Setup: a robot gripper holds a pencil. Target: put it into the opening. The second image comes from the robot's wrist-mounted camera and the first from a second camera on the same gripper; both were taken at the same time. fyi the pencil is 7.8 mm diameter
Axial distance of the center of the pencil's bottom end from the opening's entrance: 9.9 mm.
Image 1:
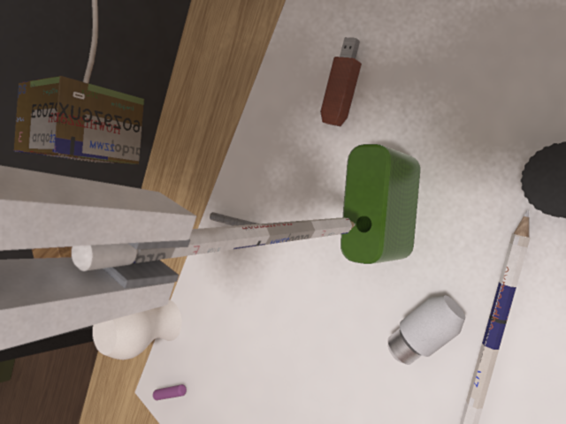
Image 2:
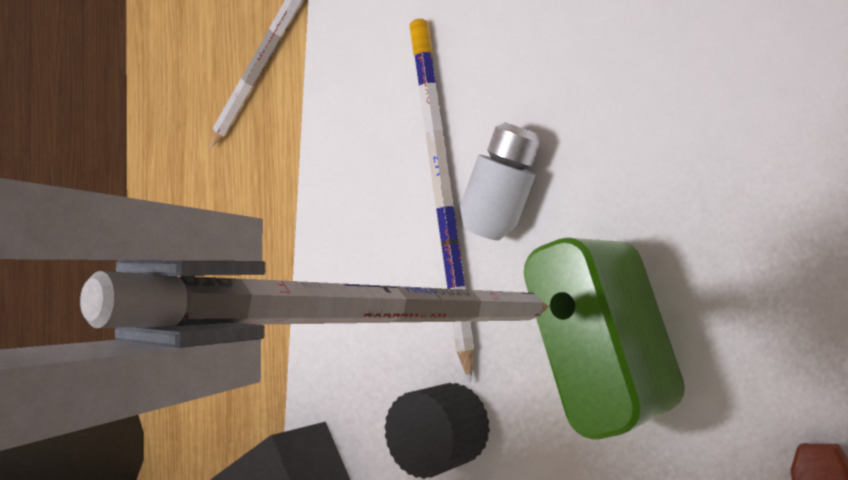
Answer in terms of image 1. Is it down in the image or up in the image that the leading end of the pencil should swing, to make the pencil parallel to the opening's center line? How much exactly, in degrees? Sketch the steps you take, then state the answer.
Leading end at [354, 224]
50 mm back along its center line: [293, 230]
If it were straight, that would be at [294, 223]
The difference has a component of 7.4 px down in the image
At about 2.66 px/mm, that's 7.4 / 2.66 = 2.8 mm
Its back end leans asin(2.8 / 50) = 3° that way, so its leading end points up in the image
Answer: down, 3°

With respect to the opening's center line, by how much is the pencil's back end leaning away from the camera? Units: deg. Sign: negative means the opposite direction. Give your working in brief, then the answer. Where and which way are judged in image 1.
Leading end at [354, 224]
50 mm back along its center line: [293, 230]
If it were straight, that would be at [294, 223]
The difference has a component of 0.5 px away from the camera
At about 2.2 px/mm, that's 0.5 / 2.2 = 0.2 mm
Its back end leans asin(0.2 / 50) = 0° that way
Answer: 0

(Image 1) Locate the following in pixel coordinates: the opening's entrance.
[363, 224]

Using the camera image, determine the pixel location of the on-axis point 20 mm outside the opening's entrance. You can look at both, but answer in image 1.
[344, 223]

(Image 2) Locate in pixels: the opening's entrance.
[562, 305]

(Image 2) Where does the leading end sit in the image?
[547, 306]

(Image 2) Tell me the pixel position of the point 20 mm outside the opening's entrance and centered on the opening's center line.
[530, 309]

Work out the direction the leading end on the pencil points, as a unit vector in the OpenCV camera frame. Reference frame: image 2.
[0.60, 0.08, 0.80]

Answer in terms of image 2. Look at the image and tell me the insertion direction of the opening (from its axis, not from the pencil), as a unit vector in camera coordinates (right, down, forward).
[0.58, 0.03, 0.81]

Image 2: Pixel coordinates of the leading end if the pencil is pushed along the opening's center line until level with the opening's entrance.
[562, 305]

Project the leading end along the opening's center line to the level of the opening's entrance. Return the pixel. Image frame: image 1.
[363, 224]

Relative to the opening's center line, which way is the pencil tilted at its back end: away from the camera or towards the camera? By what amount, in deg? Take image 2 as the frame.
away, 1°
